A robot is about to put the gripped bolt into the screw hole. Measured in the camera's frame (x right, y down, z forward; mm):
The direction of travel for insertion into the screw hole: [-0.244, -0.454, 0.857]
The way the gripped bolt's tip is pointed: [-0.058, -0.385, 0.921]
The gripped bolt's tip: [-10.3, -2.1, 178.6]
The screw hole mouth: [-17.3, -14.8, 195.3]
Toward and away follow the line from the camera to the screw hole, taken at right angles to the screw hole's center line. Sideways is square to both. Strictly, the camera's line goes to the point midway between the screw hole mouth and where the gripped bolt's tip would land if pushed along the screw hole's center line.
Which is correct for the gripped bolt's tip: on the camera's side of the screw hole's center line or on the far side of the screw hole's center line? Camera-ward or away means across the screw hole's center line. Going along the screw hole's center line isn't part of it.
Far side
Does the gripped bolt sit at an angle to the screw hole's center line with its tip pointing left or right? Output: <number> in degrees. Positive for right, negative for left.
8
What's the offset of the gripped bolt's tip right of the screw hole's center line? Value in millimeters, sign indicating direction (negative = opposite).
0.6
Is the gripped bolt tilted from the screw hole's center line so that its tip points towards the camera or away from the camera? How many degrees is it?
9° away
